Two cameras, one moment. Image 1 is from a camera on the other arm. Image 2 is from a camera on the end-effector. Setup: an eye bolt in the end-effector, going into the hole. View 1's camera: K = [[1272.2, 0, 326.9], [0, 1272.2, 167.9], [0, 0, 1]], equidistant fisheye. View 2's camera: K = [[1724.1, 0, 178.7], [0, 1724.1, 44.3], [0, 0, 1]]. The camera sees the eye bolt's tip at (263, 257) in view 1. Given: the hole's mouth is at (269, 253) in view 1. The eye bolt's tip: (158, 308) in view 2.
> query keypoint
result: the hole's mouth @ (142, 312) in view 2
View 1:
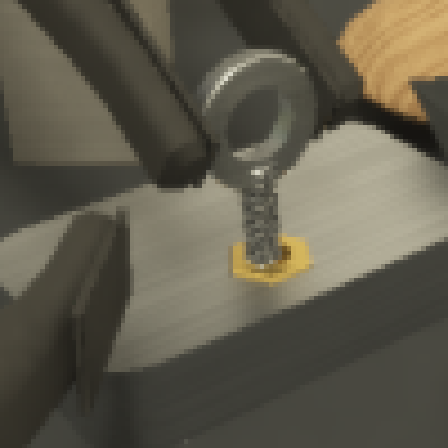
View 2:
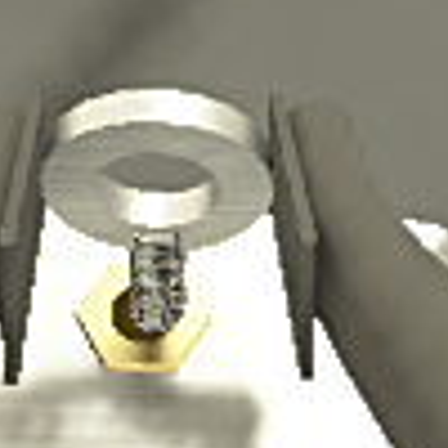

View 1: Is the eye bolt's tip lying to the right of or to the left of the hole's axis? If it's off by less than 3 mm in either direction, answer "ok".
ok
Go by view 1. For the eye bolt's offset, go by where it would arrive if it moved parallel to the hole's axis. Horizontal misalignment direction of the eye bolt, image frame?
left
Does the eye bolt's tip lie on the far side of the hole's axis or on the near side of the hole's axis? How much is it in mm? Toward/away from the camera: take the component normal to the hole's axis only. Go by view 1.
near side, 1 mm
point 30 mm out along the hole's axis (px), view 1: (257, 82)
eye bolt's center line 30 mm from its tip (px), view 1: (251, 85)
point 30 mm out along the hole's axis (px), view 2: (141, 142)
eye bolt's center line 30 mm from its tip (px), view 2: (157, 137)
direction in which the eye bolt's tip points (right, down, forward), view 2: [0.00, 0.63, 0.78]
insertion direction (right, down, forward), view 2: [-0.01, 0.63, 0.78]
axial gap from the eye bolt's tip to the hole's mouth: 0 mm
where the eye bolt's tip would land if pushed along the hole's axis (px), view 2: (158, 309)
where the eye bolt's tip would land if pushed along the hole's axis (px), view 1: (263, 258)
